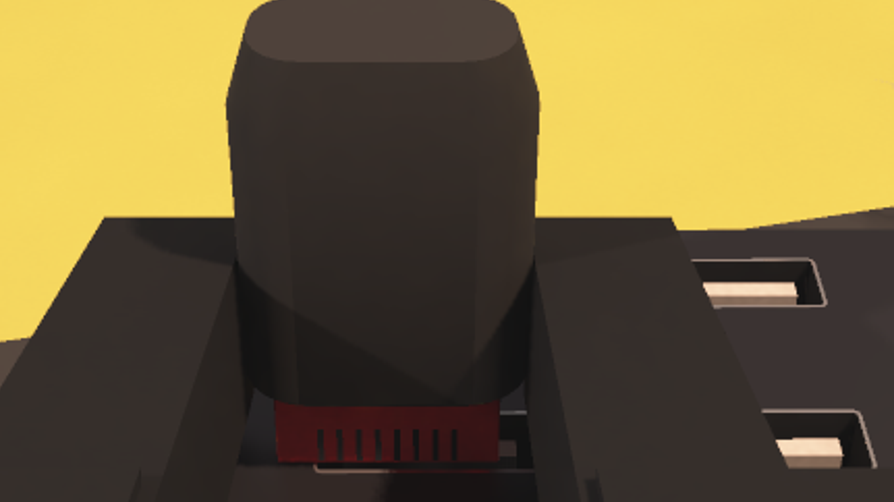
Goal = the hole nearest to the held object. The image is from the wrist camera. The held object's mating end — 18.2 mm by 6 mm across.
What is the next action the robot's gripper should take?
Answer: Shift the held object 3.4 mm right. Then push it straight in.
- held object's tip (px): [388, 437]
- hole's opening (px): [429, 441]
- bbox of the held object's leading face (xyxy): [277, 411, 498, 464]
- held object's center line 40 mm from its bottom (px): [381, 30]
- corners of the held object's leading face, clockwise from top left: [282, 411], [495, 411], [498, 464], [277, 464]
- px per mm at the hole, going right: 12.0
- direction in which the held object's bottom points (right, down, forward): [0.00, 0.84, 0.55]
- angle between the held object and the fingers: 70°
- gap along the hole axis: 0.2 mm
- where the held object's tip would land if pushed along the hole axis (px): [388, 439]
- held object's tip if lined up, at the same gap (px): [429, 440]
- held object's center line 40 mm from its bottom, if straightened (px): [378, 31]
